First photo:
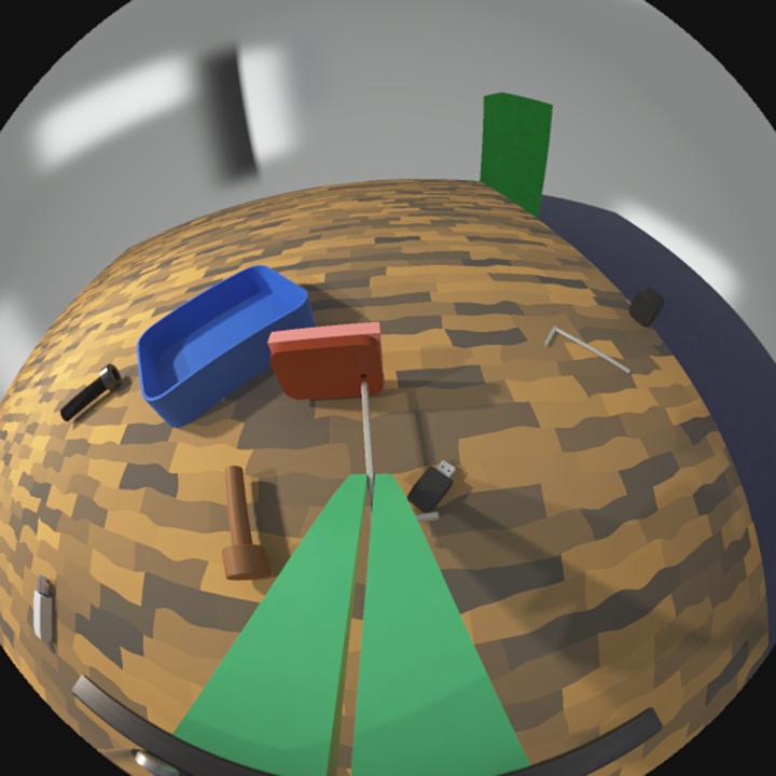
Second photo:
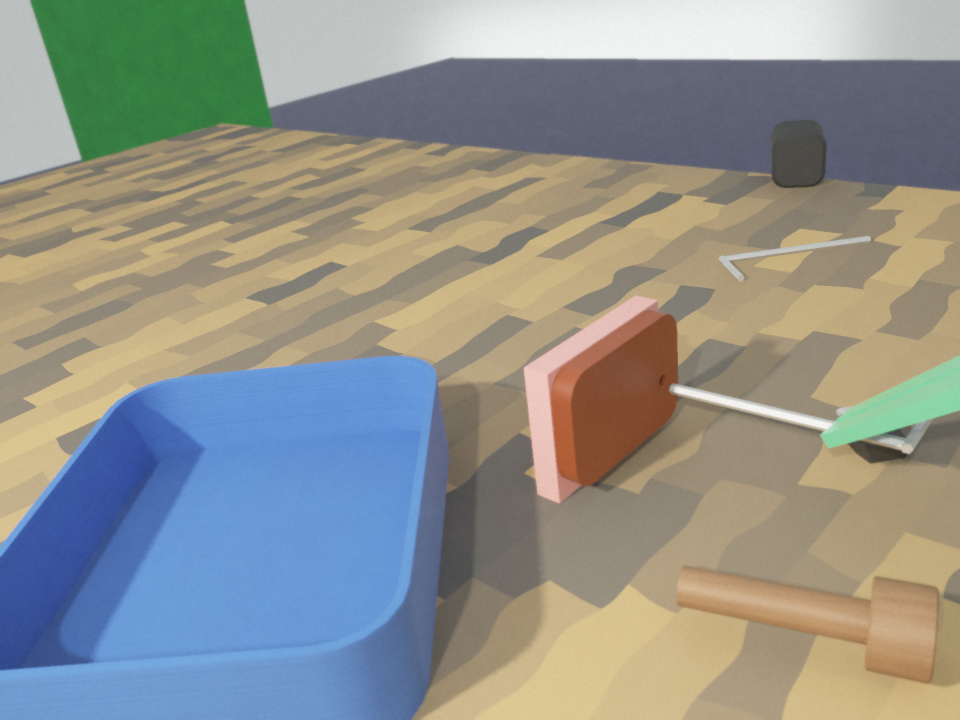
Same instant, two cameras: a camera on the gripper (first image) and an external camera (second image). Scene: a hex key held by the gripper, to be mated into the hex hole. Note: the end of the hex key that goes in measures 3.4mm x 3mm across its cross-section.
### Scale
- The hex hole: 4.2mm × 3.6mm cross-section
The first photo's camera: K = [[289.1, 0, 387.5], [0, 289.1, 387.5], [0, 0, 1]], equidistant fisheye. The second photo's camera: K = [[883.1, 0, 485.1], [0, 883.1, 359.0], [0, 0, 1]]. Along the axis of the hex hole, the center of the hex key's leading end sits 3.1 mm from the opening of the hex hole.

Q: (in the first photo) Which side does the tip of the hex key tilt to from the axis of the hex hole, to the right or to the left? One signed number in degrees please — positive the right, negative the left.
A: -3
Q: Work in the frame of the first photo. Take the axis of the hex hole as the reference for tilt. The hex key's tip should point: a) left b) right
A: b
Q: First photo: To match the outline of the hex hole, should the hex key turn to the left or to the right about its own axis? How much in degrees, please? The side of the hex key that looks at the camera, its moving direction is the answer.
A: Hard to tell from this view: probably between 24 degrees left and 11 degrees right. I'd look again from closer, or from another side.
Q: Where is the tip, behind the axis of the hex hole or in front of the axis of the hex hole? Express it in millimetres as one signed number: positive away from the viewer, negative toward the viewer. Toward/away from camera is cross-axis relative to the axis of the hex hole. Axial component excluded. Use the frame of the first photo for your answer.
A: +2.2
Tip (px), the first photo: (364, 383)
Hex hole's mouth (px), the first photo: (363, 376)
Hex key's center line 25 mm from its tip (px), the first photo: (367, 424)
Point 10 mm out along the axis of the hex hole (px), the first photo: (363, 391)
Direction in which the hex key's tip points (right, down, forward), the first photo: [-0.10, -0.77, 0.63]
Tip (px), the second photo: (671, 388)
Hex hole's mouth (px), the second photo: (662, 380)
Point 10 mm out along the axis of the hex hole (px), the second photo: (690, 387)
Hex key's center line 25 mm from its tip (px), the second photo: (745, 406)
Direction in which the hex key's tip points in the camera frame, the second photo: [-0.78, -0.20, 0.60]
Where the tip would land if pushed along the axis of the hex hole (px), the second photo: (663, 386)
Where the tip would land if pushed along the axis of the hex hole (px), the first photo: (364, 379)
